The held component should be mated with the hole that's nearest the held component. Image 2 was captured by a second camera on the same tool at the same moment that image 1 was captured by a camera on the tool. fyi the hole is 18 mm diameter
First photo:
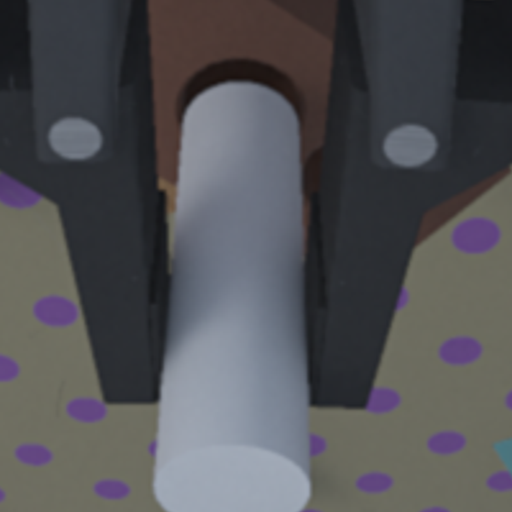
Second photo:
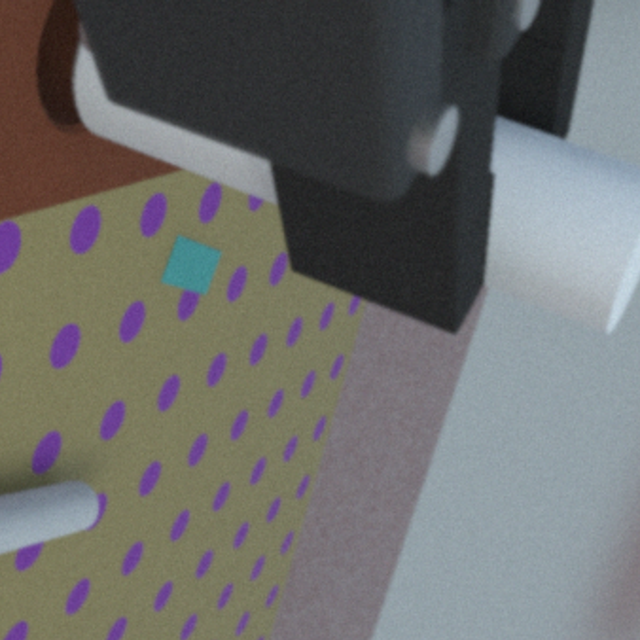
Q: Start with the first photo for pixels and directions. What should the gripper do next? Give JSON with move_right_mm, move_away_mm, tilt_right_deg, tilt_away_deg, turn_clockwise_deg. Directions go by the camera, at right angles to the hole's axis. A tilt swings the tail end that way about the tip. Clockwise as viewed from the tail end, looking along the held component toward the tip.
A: {"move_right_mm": 0.0, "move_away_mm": -0.4, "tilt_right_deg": 0, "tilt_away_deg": 0, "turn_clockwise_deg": 0}
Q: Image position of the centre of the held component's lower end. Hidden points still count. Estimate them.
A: [240, 124]
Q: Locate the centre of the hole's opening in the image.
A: [240, 111]
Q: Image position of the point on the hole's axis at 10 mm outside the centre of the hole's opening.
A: [240, 150]
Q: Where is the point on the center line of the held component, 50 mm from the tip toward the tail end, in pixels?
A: [235, 381]
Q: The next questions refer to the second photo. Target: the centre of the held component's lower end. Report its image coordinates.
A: [112, 62]
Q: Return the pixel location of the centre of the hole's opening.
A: [90, 51]
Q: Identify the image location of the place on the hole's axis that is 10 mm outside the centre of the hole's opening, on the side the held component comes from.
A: [162, 77]
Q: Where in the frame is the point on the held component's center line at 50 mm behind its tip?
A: [504, 206]
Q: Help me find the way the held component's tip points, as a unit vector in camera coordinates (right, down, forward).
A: [-0.89, -0.39, 0.24]
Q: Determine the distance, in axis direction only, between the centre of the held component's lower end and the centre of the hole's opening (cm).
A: 0.30 cm
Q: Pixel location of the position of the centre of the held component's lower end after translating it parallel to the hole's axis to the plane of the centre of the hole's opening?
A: [91, 54]
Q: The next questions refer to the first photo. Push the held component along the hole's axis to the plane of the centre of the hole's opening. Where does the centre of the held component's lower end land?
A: [241, 113]
